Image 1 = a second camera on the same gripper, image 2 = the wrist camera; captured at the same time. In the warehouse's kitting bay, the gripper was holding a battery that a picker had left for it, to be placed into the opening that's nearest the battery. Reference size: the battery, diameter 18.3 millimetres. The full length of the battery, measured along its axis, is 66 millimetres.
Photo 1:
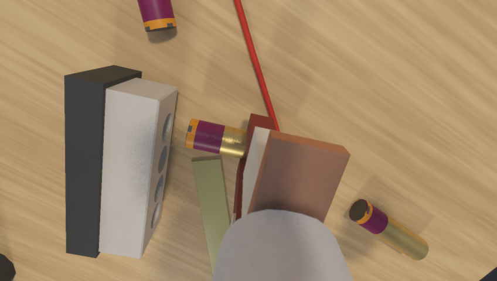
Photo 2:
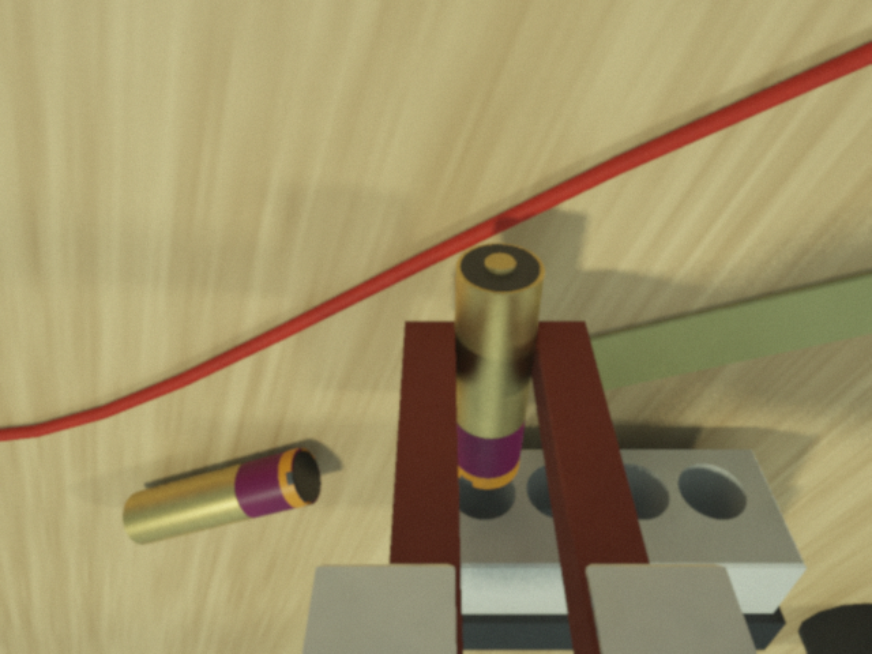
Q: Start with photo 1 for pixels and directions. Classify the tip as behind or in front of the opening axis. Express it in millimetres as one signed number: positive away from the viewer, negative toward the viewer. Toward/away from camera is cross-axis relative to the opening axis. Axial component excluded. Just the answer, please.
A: 0

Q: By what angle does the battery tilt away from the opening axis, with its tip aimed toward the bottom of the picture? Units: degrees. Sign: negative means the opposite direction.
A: 0
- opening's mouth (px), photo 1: (167, 127)
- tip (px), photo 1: (189, 132)
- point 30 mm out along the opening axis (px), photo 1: (215, 138)
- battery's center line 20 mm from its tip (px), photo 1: (220, 139)
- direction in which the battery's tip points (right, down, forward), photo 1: [-0.97, -0.21, -0.07]
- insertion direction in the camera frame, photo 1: [-0.98, -0.21, -0.07]
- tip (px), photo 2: (485, 461)
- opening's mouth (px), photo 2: (483, 490)
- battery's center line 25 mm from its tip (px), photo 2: (490, 398)
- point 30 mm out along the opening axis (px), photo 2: (488, 422)
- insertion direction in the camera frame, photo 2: [0.00, 0.75, 0.66]
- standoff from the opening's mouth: 14 mm
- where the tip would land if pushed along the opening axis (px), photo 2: (483, 490)
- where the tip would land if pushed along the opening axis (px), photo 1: (167, 128)
